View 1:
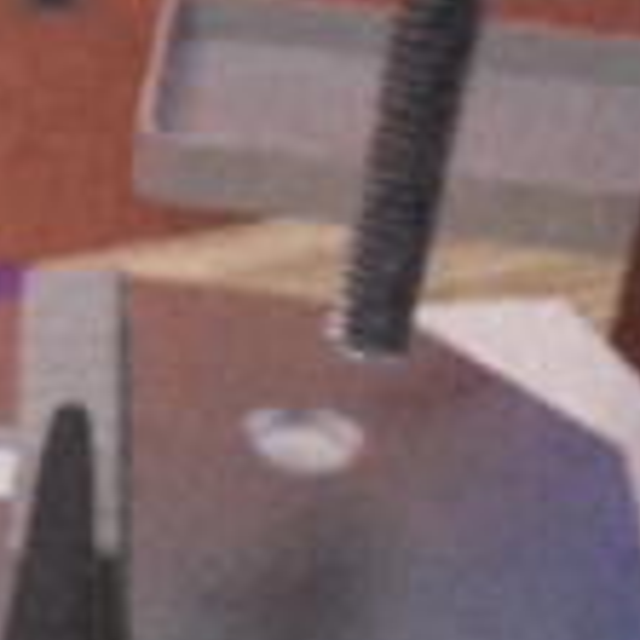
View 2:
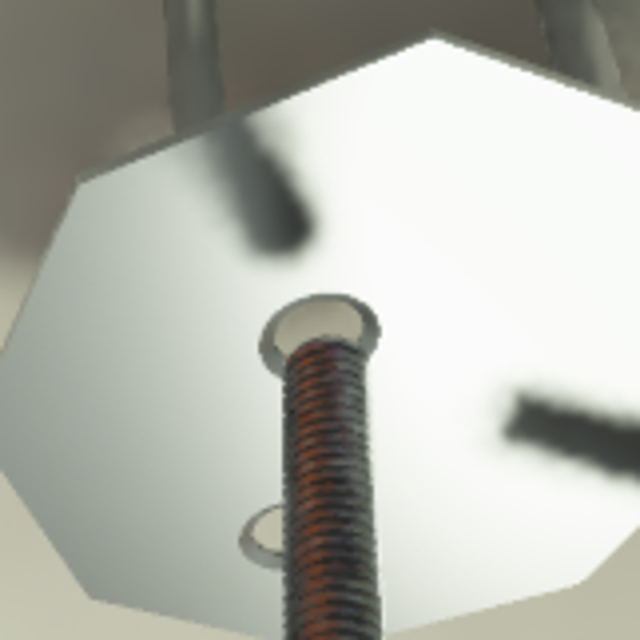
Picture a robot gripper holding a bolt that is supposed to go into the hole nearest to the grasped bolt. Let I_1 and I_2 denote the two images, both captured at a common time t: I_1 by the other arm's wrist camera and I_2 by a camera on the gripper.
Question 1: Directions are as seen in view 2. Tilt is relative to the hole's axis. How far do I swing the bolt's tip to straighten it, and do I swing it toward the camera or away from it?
5°, toward the camera
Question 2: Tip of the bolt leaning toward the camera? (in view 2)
No
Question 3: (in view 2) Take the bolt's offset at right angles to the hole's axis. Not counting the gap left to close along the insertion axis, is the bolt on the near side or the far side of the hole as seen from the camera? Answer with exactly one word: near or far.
near
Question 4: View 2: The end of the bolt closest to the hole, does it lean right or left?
It leans right.
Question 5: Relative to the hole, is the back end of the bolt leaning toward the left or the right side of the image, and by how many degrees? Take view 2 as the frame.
Toward the left side, 4 degrees
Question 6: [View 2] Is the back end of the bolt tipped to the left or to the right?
left
